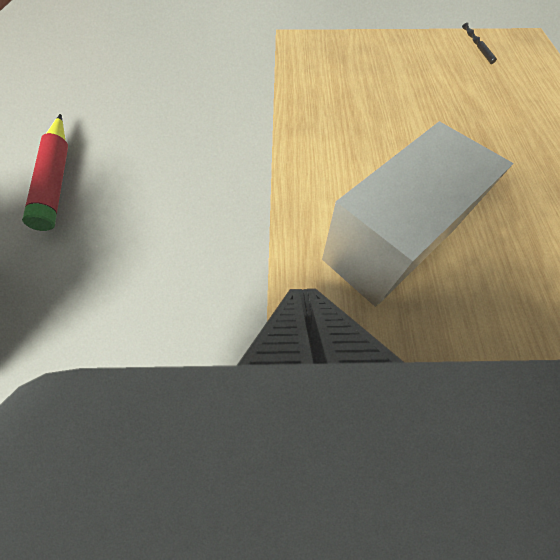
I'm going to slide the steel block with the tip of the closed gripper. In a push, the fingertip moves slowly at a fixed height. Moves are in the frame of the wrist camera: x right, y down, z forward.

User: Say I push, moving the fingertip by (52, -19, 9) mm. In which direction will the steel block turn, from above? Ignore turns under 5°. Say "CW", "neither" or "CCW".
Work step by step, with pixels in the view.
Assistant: The push goes from (302, 303) to (406, 262).
In the view, it goes mostly right.
The center of mass is at (406, 217). Projected to the push's height, it's at (400, 227).
The push's line passes below the center of mass.
Pushing right, below the center of mass, turns it counterclockwise.
Answer: CCW

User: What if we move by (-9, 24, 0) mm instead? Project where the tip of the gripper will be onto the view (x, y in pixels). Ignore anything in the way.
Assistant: (283, 355)

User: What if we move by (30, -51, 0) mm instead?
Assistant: (366, 193)

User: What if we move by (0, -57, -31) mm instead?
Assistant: (309, 151)

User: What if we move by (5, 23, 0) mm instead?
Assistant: (313, 352)
